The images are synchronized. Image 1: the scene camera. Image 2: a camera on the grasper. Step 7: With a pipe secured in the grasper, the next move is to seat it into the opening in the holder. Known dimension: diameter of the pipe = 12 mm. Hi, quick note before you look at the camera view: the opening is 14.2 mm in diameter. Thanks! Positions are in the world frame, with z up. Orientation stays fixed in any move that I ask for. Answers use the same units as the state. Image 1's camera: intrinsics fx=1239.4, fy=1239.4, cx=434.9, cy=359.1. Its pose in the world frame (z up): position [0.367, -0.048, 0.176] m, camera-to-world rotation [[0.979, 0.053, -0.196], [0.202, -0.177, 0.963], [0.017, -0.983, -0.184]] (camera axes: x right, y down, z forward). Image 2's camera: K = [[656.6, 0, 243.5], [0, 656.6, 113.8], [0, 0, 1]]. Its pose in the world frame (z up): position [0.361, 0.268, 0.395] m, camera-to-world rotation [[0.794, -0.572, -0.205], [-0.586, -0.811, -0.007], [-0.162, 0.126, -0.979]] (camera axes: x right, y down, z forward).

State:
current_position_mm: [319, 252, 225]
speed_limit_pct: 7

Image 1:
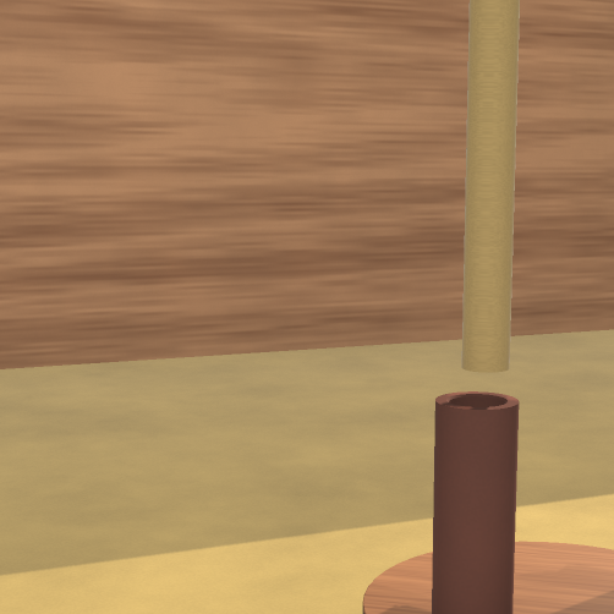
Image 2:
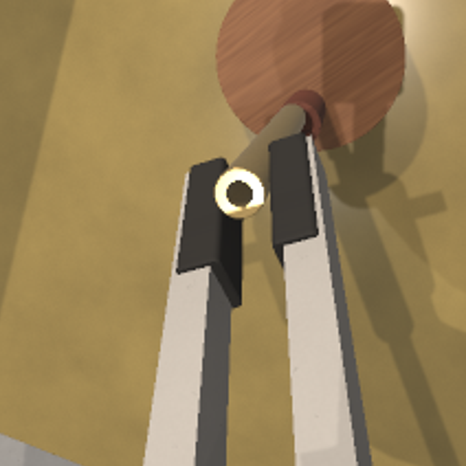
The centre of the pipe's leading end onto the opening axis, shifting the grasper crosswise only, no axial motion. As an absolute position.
[318, 248, 225]
